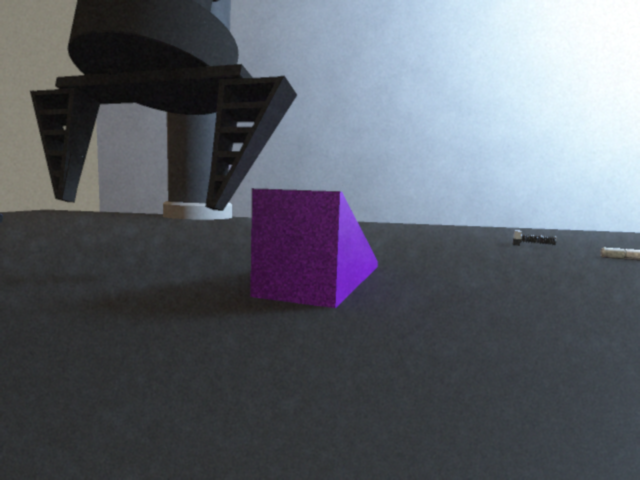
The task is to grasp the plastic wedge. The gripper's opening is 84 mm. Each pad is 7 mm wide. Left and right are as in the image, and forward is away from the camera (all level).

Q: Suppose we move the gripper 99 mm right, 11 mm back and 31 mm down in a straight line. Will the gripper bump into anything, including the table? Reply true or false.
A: true
